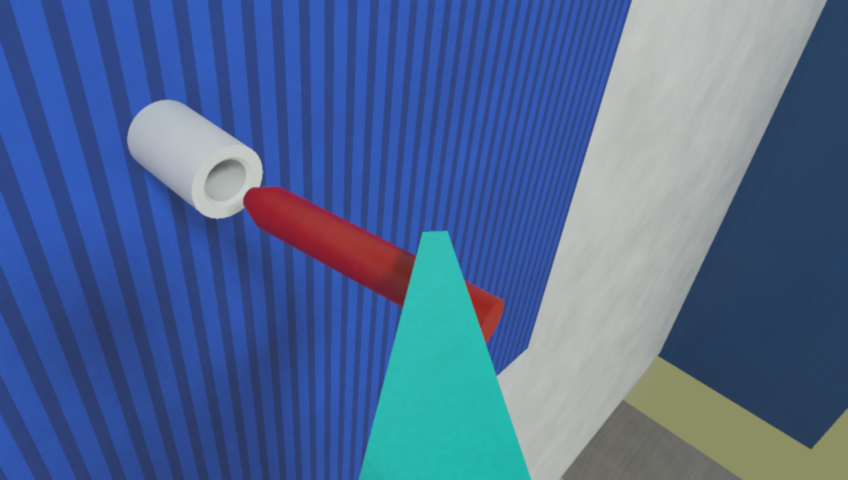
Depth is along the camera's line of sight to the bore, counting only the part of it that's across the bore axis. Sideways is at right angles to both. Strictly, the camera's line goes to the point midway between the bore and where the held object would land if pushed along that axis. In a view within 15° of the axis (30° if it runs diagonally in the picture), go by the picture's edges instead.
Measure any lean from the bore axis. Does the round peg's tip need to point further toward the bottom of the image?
No
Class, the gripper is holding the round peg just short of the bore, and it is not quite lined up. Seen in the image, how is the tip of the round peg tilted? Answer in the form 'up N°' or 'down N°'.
down 7°
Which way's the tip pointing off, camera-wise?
Toward the camera.
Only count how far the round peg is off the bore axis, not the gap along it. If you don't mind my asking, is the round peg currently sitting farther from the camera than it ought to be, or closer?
closer
